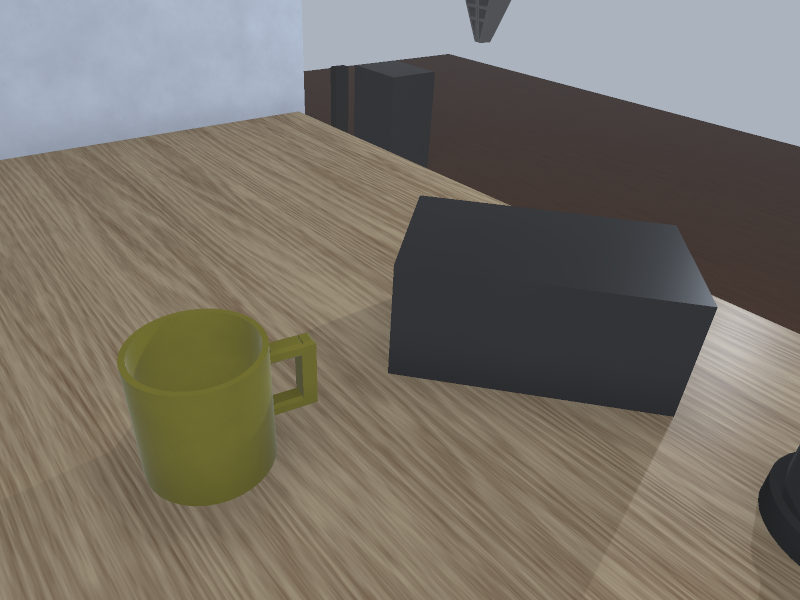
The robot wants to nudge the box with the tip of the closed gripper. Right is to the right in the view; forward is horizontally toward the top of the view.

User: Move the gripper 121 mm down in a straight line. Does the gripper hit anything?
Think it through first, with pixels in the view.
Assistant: Path of the gripper's tip: (482, 41) to (464, 192)
Height above the table: 197 mm to 77 mm
Nothing is in the way.
Answer: No.
